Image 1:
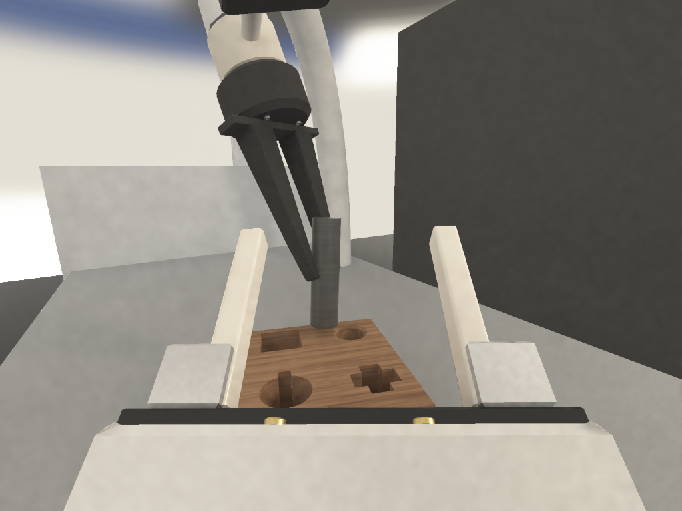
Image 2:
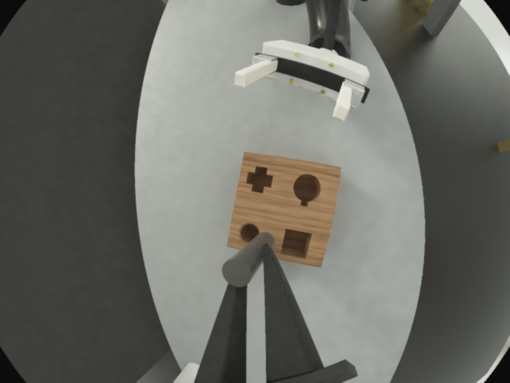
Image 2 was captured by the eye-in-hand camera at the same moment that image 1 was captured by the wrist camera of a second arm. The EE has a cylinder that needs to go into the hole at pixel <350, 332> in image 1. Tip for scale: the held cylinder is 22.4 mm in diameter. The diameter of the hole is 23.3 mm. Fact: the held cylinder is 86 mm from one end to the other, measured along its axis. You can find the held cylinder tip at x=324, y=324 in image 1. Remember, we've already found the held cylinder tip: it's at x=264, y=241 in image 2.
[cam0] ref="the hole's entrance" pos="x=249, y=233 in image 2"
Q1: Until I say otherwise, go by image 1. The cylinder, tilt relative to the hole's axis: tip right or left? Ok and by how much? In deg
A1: 3 deg left
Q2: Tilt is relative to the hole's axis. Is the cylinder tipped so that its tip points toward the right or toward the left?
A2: Its tip points toward the left.
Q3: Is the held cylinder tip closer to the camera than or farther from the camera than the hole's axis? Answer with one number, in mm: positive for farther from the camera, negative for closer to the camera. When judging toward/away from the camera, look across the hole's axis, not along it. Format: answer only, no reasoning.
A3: -1.5
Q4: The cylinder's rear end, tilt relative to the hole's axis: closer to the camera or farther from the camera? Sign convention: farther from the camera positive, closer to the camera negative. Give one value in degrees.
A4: +4
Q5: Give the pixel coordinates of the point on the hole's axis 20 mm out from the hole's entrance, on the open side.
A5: x=350, y=309
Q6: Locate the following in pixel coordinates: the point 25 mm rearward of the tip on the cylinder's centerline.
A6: x=324, y=294
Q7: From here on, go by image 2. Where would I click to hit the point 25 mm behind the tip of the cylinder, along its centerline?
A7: x=259, y=248
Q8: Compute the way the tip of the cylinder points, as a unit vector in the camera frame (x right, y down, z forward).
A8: [0.28, -0.01, 0.96]
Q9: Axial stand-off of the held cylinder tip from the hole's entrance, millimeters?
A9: 8.4 mm
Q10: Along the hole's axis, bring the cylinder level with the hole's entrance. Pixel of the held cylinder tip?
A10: x=266, y=240
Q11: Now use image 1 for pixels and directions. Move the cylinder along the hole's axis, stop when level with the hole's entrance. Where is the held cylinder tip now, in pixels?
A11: x=324, y=333
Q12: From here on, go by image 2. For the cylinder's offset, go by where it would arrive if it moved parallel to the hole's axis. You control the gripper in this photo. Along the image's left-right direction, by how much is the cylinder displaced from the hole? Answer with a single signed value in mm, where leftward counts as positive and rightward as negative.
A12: -20.1 mm
